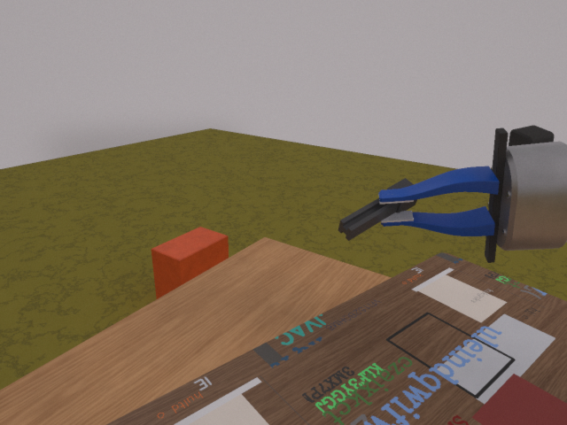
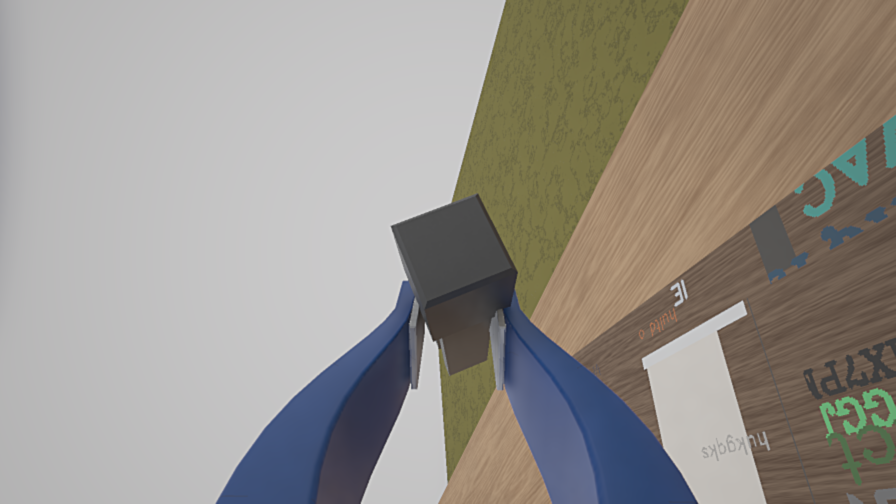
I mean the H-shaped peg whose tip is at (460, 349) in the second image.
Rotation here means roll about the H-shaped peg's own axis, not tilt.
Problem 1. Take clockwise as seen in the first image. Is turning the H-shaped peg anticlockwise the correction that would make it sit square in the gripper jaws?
Yes
